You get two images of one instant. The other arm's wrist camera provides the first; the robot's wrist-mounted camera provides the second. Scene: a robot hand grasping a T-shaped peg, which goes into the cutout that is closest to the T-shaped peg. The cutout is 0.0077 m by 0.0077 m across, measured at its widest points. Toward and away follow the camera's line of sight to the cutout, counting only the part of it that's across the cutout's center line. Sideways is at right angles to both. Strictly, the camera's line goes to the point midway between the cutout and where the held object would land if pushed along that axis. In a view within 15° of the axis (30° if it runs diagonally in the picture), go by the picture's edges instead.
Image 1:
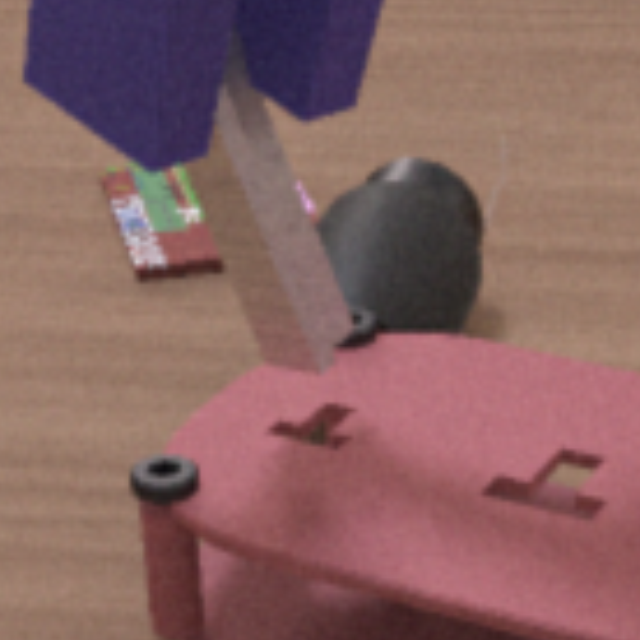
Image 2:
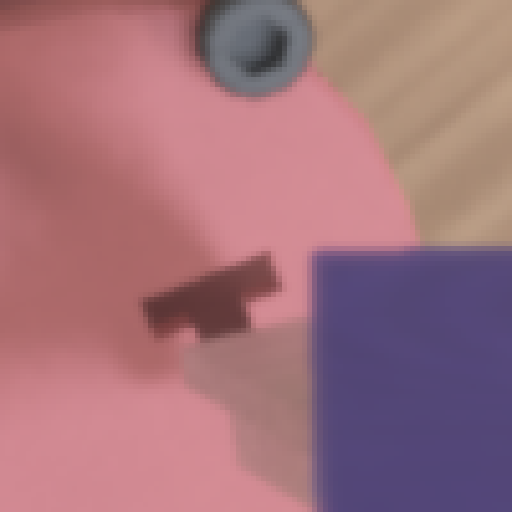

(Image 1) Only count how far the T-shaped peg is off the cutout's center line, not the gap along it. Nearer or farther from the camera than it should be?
nearer

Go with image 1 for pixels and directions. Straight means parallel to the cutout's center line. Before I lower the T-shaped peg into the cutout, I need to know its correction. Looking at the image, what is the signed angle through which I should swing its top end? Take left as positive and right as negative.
-18°

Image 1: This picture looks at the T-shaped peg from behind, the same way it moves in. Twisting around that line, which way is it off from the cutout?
Clockwise.

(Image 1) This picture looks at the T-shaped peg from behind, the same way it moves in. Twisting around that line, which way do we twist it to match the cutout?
Counterclockwise.

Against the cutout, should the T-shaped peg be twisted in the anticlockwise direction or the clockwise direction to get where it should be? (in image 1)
anticlockwise
